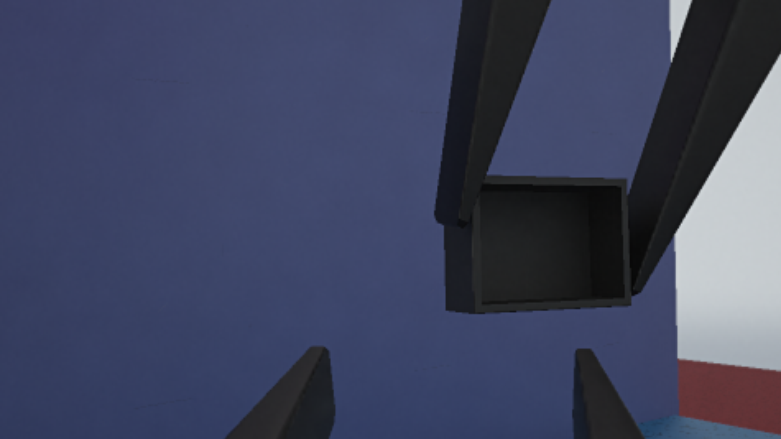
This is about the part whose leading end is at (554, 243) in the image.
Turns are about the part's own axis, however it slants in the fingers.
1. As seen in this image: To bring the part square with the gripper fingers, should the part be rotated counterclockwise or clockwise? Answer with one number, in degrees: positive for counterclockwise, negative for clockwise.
-20
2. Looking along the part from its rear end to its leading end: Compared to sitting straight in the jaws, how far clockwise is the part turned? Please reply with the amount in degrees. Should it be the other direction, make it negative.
20
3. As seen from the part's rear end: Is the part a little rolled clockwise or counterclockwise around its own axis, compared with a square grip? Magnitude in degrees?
clockwise, 20 deg
